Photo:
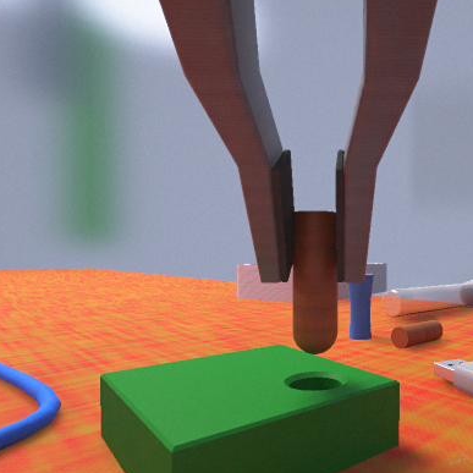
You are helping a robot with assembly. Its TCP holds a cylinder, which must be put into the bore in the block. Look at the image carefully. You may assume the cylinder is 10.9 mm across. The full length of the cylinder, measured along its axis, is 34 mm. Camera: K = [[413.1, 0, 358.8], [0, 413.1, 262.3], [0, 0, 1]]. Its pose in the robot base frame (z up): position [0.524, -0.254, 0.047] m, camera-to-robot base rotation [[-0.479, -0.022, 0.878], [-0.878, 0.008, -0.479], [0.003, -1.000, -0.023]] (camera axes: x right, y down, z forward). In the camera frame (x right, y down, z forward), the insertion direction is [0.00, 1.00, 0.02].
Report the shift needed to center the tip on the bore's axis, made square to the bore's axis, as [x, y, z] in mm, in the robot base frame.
[0.8, -0.4, 0.0]
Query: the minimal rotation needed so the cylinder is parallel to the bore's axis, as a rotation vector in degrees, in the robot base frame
[0, 0, 0]
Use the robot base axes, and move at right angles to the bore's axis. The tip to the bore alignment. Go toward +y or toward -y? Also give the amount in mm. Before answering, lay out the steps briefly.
Move to the right ≈ 0.1 mm, along [-0.38, -0.92, 0.00]
Move further from the camera ≈ 0.9 mm, along [0.92, -0.38, 0.00]
y: 0.1 × -0.92 + 0.9 × -0.38 = -0.4 mm
Answer: 0.4 mm -y
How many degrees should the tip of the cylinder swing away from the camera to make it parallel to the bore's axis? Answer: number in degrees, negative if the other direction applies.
0
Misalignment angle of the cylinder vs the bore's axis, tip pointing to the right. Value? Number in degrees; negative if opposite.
0
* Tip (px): [315, 353]
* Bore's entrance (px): [315, 380]
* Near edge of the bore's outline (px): [315, 389]
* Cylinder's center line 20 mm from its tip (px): [315, 270]
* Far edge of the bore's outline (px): [315, 372]
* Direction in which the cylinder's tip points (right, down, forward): [0.00, 1.00, 0.02]
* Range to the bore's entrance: 10.5 cm
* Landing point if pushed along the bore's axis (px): [315, 381]
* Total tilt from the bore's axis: 0 deg
